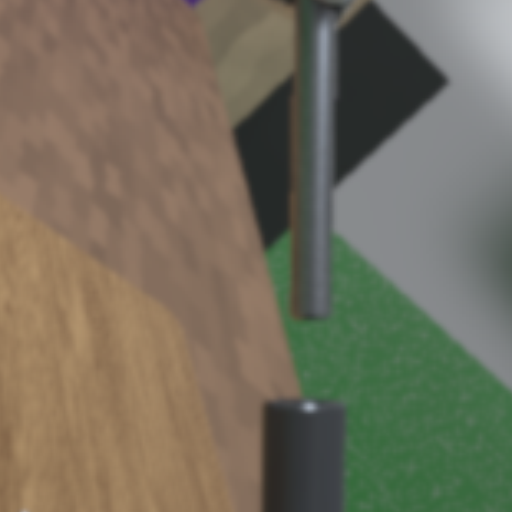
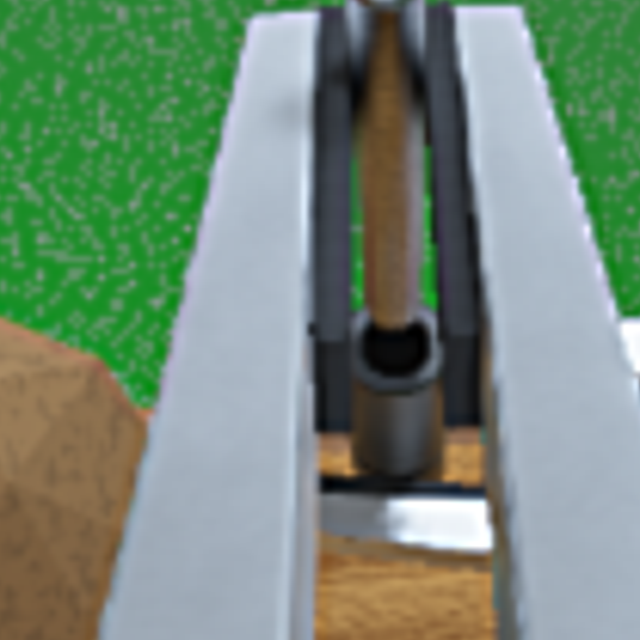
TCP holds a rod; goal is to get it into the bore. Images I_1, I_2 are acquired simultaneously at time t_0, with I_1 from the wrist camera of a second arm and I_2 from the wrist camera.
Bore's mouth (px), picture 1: [304, 401]
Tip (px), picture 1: [310, 320]
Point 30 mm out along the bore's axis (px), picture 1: [308, 125]
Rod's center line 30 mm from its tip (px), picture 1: [314, 47]
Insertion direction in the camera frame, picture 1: [-0.02, 1.00, -0.05]
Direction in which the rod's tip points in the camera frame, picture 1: [-0.02, 1.00, -0.05]
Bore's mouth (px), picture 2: [394, 344]
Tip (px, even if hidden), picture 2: [393, 303]
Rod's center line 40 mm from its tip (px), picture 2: [387, 83]
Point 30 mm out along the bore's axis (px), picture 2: [390, 207]
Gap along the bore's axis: 8.8 mm
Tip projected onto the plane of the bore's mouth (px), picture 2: [394, 339]
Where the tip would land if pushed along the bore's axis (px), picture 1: [308, 401]
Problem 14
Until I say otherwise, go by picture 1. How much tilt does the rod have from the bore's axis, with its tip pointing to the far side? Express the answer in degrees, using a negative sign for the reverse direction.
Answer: 0
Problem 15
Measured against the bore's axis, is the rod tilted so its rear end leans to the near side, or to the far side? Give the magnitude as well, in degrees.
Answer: 0°
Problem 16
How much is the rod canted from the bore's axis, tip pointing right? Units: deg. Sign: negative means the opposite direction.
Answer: 0
